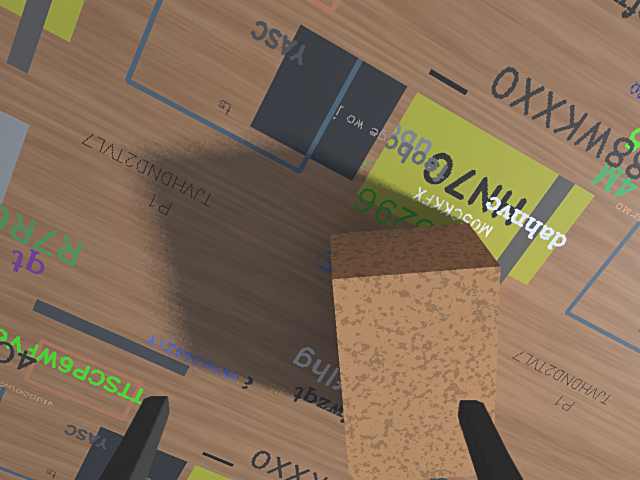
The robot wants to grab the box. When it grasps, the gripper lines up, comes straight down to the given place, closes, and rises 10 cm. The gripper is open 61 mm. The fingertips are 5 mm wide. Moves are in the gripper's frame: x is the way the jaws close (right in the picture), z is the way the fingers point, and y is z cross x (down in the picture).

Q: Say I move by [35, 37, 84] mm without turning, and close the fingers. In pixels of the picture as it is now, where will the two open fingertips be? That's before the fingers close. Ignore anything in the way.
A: [326, 343] and [488, 345]

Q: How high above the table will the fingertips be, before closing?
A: 14 mm

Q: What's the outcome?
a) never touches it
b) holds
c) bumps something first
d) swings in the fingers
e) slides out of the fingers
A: b

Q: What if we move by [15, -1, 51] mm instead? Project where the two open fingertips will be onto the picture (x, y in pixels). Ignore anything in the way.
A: [262, 291] and [469, 294]

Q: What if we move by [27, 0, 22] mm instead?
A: [299, 348] and [545, 351]

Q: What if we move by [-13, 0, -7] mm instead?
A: [94, 425] and [400, 428]

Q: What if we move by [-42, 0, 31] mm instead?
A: [38, 325] and [271, 329]

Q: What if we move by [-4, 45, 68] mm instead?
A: [215, 384] and [387, 386]

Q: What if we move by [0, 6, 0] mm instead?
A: [171, 427] and [455, 430]
